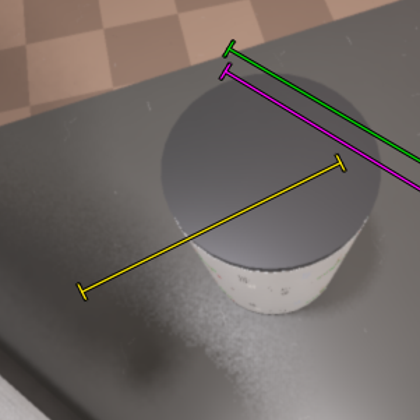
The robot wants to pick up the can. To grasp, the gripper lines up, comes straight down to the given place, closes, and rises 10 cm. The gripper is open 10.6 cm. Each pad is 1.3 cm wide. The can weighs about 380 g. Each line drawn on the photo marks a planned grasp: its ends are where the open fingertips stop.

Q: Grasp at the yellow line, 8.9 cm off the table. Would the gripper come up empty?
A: Yes
